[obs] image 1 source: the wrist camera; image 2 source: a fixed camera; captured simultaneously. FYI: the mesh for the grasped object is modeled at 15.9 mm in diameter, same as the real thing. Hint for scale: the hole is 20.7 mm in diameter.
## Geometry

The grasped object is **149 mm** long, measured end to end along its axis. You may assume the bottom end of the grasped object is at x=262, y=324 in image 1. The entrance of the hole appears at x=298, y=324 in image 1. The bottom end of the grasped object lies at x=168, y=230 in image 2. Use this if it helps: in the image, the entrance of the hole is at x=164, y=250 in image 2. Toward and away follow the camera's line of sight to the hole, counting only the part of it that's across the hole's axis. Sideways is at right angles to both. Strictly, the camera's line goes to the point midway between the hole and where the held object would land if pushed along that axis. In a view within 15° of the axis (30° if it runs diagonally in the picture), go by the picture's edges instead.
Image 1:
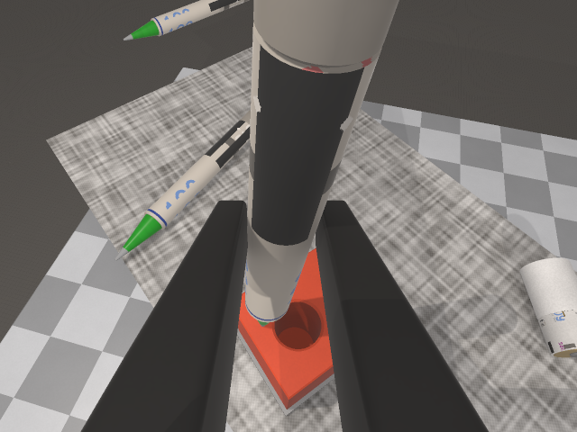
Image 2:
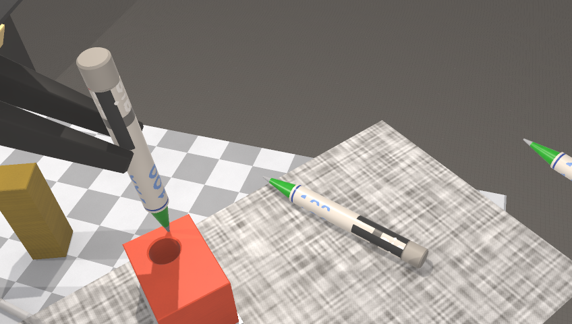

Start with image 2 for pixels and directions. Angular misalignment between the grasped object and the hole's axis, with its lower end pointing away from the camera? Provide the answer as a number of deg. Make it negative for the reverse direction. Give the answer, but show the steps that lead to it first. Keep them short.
Lower end at x=168, y=230
50 mm back along its center line: x=149, y=186
If it were straight, that would be at x=151, y=180
The difference has a component of 4.4 px toward the camera
At about 1.16 px/mm, that's 4.4 / 1.16 = 3.8 mm
Its back end leans asin(3.8 / 50) = 4° that way, so its lower end points away from the camera
Answer: 4
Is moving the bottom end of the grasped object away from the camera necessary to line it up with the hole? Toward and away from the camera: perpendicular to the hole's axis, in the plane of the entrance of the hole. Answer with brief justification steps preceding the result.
Image 2: lower end at x=168, y=230, hole at x=164, y=250
Image 1: lower end at x=262, y=324, hole at x=298, y=324
Let g be the gap along the axis, d the offset away from image 2's camera, and s the offset to the right in image 2
s ≈ 6.6 mm
In image 2 it looks 10.9 mm out along the axis: 0.62 g + 0.78 d - 0.01 s = 10.9
In image 1 it looks -2.9 mm out along the axis: 0.27 g - 0.58 d + 0.77 s = -2.9
Solving: g = 0.2 mm, d = 13.9 mm
Answer: No
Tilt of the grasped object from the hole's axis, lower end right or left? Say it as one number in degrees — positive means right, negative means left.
3
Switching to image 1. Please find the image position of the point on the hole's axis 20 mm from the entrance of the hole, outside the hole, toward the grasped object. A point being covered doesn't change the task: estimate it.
x=300, y=309
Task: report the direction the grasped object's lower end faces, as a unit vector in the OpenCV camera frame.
[-0.11, 0.52, 0.85]
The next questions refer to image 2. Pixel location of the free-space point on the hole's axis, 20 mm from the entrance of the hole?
x=157, y=231
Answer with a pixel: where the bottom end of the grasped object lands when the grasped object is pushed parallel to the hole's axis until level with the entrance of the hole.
x=168, y=231
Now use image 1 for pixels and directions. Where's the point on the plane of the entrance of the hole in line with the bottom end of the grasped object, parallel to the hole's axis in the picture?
x=262, y=325
